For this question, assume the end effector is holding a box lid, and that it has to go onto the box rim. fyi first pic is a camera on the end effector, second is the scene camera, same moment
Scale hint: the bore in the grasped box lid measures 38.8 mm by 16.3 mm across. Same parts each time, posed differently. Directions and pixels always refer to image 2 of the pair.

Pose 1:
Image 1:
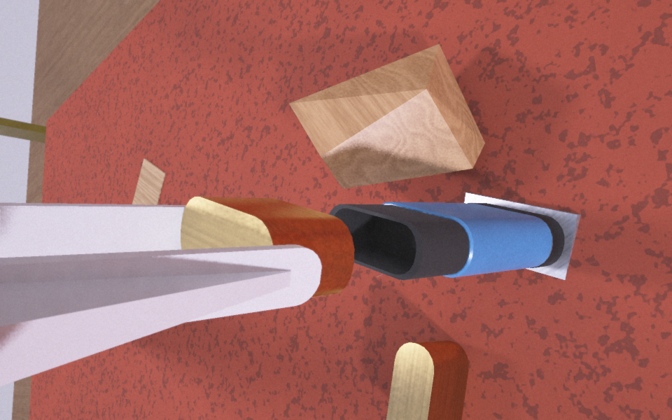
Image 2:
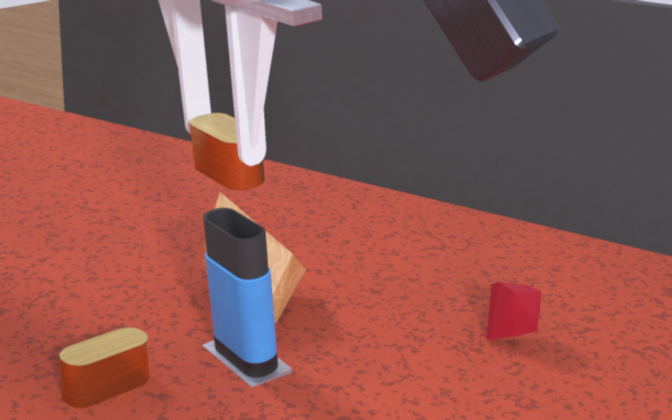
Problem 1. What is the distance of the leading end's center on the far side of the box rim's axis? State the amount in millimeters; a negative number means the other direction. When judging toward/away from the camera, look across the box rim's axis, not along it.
0

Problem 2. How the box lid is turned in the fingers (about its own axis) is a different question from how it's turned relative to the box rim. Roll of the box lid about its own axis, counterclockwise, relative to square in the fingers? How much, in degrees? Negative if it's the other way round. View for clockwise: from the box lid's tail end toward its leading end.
0

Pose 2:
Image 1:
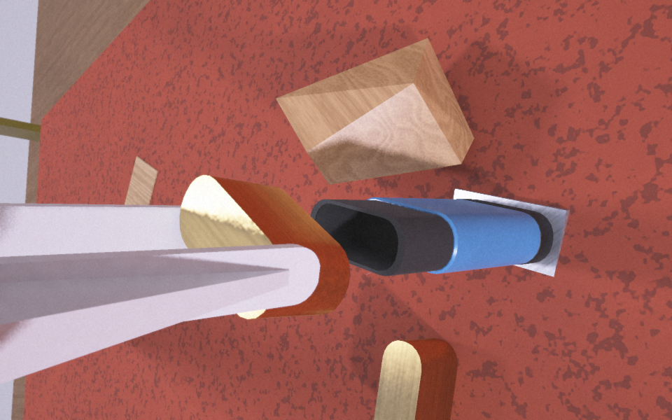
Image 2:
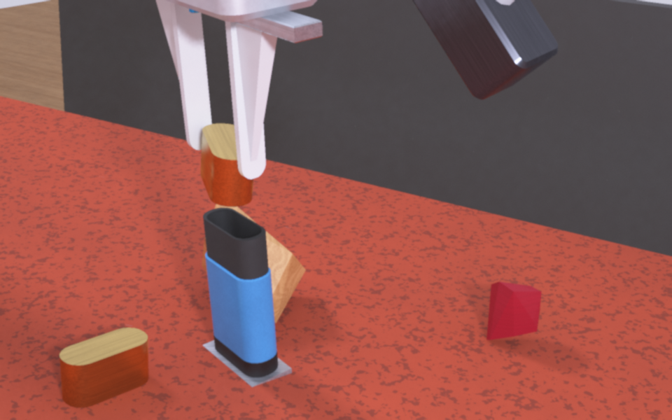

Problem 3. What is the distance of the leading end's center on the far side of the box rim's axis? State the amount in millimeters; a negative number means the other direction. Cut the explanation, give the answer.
-1

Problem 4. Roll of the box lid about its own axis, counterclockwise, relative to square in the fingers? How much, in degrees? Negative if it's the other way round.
-21
